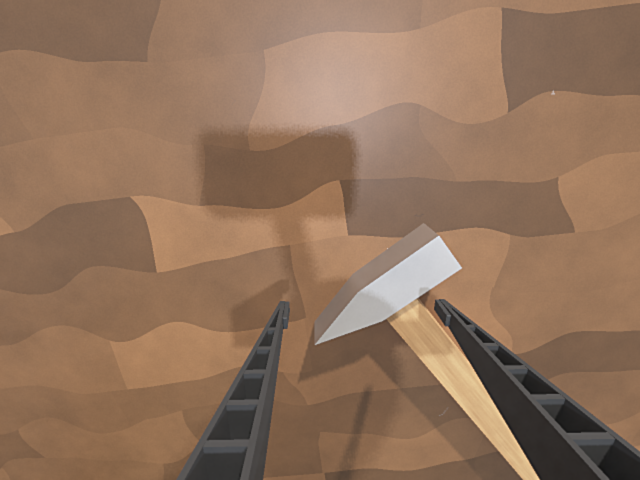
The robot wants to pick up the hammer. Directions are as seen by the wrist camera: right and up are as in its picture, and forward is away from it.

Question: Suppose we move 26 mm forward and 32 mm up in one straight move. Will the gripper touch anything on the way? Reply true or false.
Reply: true
